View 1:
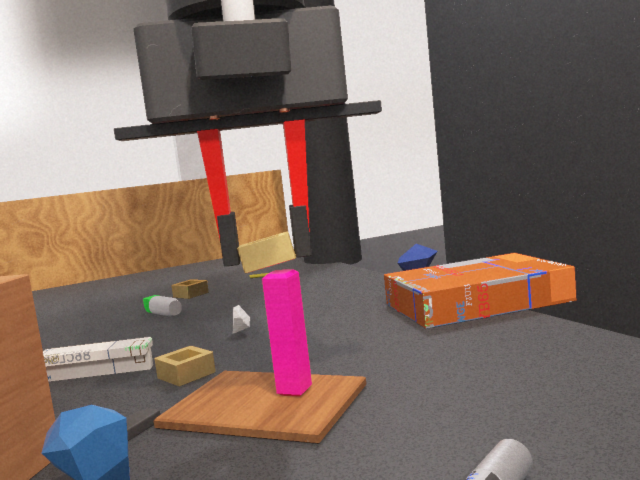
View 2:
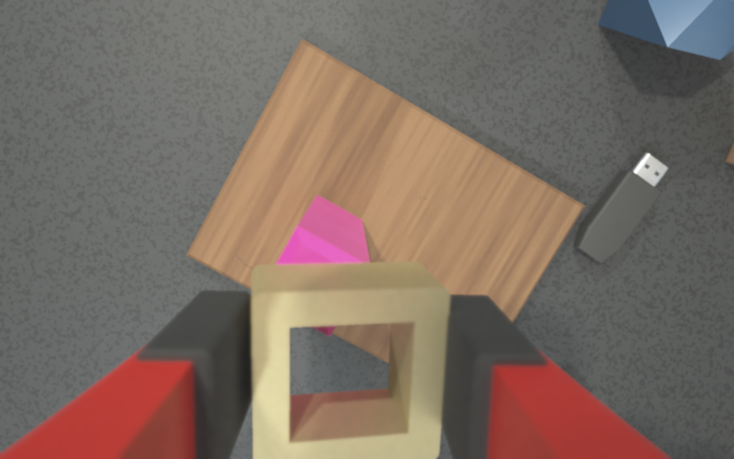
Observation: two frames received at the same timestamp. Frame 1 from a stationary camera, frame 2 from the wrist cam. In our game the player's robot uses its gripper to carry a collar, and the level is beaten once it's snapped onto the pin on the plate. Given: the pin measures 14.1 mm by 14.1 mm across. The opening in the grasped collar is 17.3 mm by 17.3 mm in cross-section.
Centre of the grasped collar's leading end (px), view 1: [270, 263]
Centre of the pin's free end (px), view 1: [280, 271]
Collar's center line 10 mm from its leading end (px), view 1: [265, 245]
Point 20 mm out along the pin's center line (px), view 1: [275, 233]
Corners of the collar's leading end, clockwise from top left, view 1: [246, 268], [294, 254], [296, 258], [244, 273]
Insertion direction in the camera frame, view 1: [0.11, 0.98, 0.13]
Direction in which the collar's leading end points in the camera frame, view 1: [0.28, 0.96, 0.07]
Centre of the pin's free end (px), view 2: [313, 285]
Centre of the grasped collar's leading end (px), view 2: [337, 343]
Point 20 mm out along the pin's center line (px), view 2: [303, 322]
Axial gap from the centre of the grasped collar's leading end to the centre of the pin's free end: 3 mm
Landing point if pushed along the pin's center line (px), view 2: [338, 336]
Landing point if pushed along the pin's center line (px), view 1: [271, 269]
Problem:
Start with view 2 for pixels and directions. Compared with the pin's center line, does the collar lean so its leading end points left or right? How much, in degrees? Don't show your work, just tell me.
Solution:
9.9 degrees left
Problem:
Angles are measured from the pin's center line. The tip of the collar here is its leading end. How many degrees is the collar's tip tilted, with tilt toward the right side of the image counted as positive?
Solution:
-9.9°
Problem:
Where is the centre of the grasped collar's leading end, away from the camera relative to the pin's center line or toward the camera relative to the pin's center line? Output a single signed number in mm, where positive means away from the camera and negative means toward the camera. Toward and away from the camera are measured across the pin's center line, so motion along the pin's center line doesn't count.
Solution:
8
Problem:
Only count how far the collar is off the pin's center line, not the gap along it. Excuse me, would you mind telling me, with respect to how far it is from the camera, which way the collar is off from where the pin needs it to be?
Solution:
Too far from the camera
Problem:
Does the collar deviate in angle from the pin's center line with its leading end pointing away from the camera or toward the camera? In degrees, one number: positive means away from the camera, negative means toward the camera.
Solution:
-3.3
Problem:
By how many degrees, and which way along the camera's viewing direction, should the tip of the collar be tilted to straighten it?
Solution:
3.3° away from the camera
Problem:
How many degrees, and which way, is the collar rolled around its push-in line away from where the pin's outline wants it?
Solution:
28.2° counterclockwise.
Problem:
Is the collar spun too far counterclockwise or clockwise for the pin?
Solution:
Counterclockwise
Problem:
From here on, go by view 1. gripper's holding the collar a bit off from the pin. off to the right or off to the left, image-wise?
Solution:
to the left
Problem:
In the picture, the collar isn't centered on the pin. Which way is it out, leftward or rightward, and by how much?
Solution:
Leftward, 4 mm
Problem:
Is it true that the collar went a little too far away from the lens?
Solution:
Yes
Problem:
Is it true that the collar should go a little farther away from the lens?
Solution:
No
